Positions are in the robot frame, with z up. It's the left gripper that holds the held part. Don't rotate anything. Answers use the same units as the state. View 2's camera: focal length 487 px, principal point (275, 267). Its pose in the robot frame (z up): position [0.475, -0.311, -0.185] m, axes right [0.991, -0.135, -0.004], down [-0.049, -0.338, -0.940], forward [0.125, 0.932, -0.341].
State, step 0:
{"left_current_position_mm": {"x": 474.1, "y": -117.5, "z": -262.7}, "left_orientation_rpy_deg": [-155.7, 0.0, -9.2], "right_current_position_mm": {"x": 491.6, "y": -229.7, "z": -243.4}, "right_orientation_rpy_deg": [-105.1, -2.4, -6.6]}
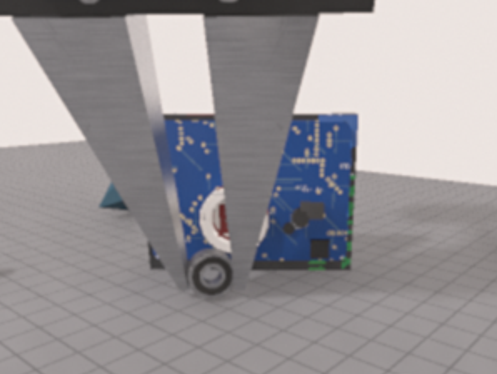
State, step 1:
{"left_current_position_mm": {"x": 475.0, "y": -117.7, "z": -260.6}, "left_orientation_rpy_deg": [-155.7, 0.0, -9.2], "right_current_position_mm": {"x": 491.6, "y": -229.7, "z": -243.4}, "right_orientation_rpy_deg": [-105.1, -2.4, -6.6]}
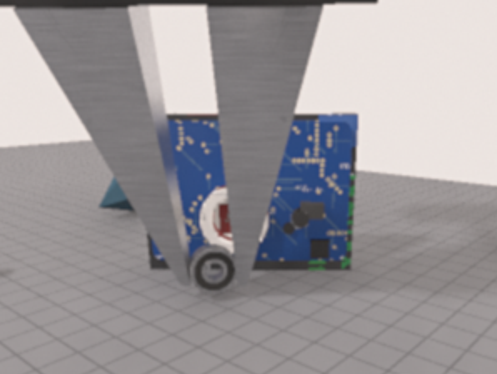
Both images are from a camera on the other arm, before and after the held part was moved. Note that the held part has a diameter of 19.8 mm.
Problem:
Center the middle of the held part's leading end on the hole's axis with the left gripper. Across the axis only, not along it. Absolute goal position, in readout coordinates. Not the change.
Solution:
{"x": 482.0, "y": -118.8, "z": -247.2}
